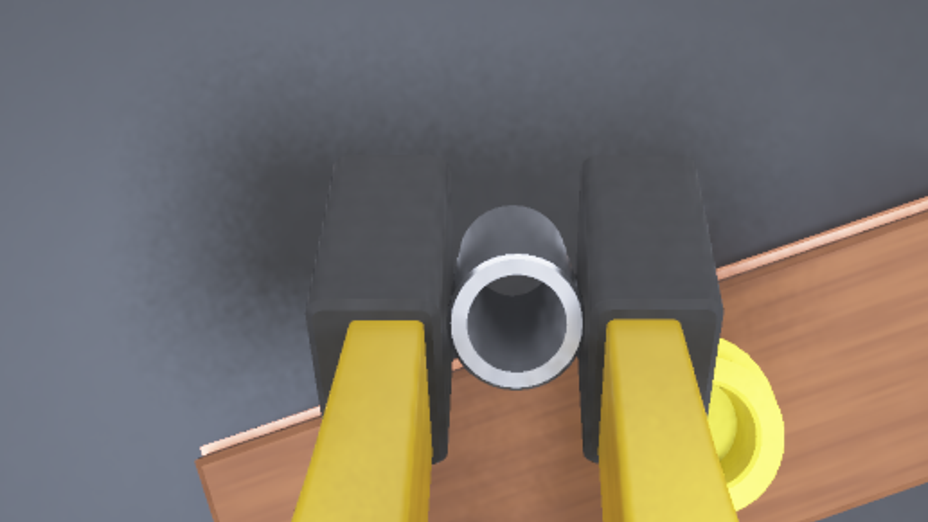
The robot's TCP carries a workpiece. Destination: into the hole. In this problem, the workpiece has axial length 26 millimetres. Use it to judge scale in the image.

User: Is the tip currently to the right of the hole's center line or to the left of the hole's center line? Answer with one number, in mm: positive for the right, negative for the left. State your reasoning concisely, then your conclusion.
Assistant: Tip at x=512, y=258, hole at x=705, y=436
Gap along the axis ≈ 5.9 mm
Pushed straight in, it lands at x=512, y=260
Its miss has a component of 192.3 px to the left
Scale that way ≈ 10.53 px/mm
Offset = 192.3 / 10.53 = 18.3 mm
So: -18.3

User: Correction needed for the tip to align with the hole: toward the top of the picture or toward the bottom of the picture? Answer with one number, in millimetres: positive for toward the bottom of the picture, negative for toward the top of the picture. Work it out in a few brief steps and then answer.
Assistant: Tip at x=512, y=258, hole at x=705, y=436
Gap along the axis ≈ 5.9 mm
Pushed straight in, it lands at x=512, y=260
Its miss has a component of 176.8 px toward the top of the picture
Scale that way ≈ 10.59 px/mm
Offset = 176.8 / 10.59 = 16.7 mm
So: 16.7

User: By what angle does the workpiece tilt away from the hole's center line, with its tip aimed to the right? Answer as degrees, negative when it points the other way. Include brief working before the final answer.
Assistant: Tip at x=512, y=258
20 mm back along its center line: x=515, y=305
If it were straight, that would be at x=511, y=250
The difference has a component of 3.9 px to the right
At about 13.62 px/mm, that's 3.9 / 13.62 = 0.3 mm
Its back end leans asin(0.3 / 20) = 1° that way, so its tip points to the left
So: -1

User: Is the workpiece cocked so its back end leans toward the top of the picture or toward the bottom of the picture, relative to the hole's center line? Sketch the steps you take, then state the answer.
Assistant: Tip at x=512, y=258
20 mm back along its center line: x=515, y=305
If it were straight, that would be at x=511, y=250
The difference has a component of 55.2 px toward the bottom of the picture
At about 13.64 px/mm, that's 55.2 / 13.64 = 4.0 mm
Its back end leans asin(4.0 / 20) = 12° that way, so its tip points toward the top of the picture
So: Down
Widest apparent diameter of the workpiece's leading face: 107 px
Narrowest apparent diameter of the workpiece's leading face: 104 px
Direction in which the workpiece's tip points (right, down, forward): [-0.04, -0.15, 0.99]
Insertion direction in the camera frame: [-0.02, 0.06, 1.00]
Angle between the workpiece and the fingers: 31°
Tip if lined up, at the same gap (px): x=716, y=444
